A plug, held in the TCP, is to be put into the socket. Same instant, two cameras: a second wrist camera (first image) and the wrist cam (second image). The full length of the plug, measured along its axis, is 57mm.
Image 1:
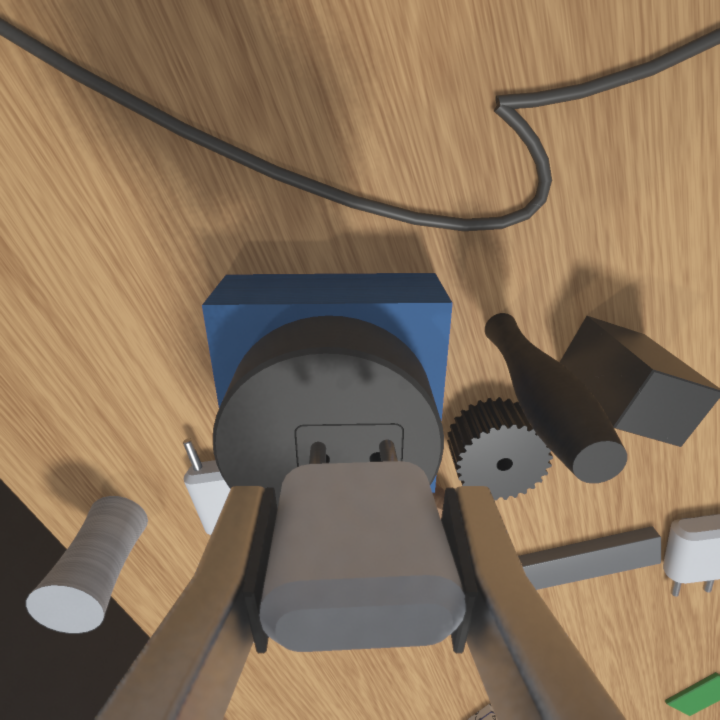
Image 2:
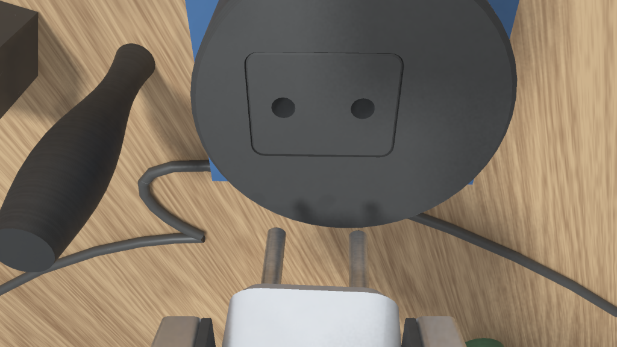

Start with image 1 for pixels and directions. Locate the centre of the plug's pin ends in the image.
[352, 446]
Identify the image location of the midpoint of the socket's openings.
[349, 459]
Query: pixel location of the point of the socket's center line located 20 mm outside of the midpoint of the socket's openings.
[350, 502]
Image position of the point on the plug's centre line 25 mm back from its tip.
[356, 503]
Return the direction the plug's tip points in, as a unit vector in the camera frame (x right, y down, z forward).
[-0.05, -0.35, 0.94]
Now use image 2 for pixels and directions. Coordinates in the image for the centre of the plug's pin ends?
[317, 233]
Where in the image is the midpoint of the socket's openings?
[323, 108]
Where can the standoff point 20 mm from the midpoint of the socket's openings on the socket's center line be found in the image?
[322, 159]
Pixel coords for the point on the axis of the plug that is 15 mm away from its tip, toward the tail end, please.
[314, 288]
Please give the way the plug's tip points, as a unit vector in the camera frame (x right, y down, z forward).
[0.05, -0.72, 0.70]
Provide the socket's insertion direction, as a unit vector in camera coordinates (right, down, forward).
[0.02, -0.63, 0.78]
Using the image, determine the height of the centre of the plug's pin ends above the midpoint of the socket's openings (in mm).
21
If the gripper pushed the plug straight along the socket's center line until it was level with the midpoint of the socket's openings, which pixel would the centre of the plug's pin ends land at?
[318, 177]
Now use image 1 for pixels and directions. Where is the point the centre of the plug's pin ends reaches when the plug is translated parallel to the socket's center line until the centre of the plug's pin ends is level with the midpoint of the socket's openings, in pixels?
[351, 406]
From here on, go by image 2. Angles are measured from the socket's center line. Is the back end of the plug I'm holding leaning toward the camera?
No.
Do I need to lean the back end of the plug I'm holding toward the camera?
Yes.
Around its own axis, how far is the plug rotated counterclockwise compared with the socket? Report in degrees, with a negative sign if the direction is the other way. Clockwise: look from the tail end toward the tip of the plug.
0
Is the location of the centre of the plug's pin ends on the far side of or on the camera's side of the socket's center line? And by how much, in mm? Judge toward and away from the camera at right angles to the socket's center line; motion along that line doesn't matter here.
21 mm to the far side
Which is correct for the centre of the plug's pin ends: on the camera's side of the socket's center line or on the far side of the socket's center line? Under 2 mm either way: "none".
Far side
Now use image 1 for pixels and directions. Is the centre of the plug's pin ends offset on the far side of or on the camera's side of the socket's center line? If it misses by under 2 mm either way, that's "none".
Camera's side
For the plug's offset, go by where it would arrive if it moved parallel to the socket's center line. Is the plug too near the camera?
Yes
